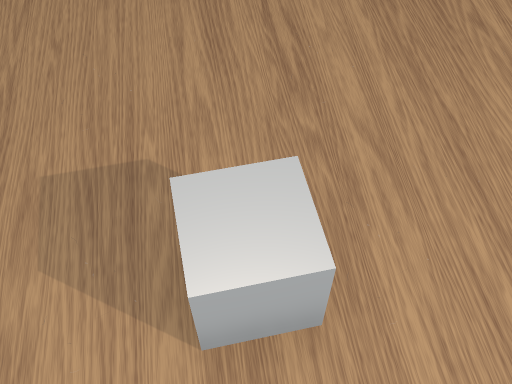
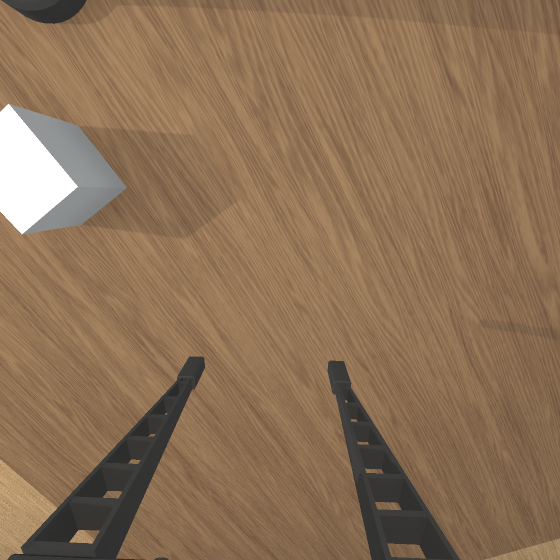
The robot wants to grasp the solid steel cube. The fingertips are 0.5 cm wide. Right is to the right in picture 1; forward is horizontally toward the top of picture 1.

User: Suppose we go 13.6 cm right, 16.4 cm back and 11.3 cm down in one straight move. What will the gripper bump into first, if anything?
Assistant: The solid steel cube
